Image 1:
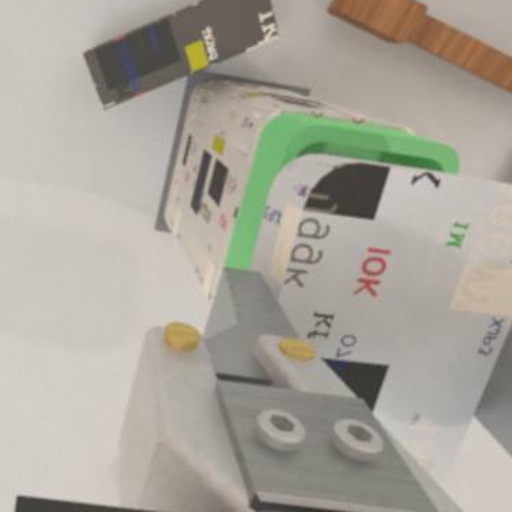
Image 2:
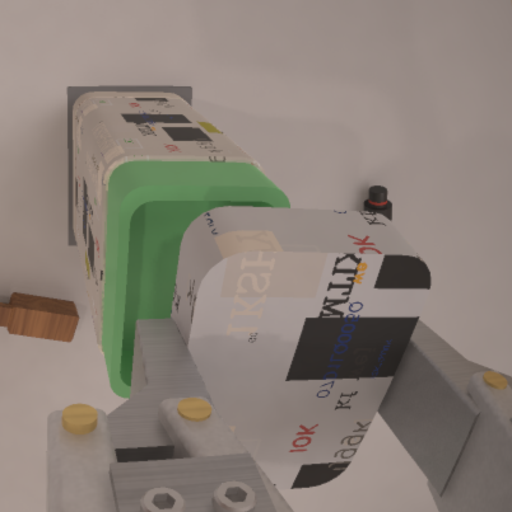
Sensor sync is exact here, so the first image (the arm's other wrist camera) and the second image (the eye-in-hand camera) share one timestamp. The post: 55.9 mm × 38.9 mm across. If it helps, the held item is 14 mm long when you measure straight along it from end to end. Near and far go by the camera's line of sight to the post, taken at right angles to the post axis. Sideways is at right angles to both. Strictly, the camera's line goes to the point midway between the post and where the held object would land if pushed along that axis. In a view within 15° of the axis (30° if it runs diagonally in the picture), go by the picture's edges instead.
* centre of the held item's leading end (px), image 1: (343, 316)
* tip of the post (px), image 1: (338, 255)
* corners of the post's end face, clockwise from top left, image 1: (295, 120), (469, 147), (373, 366), (226, 347)
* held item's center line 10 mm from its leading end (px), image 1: (371, 337)
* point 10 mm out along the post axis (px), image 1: (358, 272)
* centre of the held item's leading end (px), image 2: (269, 342)
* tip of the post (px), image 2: (197, 301)
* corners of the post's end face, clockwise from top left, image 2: (120, 185), (294, 187), (254, 392), (108, 399)
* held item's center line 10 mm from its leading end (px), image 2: (283, 377)
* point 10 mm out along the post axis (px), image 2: (209, 324)
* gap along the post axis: 24.2 mm
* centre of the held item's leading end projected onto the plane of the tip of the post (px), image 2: (234, 283)
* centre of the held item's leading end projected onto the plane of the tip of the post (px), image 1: (297, 269)

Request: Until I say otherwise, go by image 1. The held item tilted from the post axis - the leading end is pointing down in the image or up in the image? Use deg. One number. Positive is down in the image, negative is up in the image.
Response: 7

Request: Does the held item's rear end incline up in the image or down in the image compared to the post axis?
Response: up

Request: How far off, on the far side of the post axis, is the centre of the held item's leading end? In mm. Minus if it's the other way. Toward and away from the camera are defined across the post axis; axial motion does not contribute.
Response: -4.5

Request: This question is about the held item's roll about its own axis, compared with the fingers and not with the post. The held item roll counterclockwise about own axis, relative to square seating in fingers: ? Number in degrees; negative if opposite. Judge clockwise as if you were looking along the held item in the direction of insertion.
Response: 0

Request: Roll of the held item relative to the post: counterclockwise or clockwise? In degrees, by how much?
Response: 0 degrees

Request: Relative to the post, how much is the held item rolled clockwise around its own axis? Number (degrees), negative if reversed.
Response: 0

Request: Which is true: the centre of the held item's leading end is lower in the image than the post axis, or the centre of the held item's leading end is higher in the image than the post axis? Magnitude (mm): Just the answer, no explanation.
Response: lower, 8.3 mm

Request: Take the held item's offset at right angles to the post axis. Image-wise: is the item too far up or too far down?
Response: Too far down

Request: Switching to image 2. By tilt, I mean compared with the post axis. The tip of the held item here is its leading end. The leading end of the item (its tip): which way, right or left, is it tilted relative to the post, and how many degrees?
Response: Right, 5°

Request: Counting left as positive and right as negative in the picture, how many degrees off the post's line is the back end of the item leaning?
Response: 5°
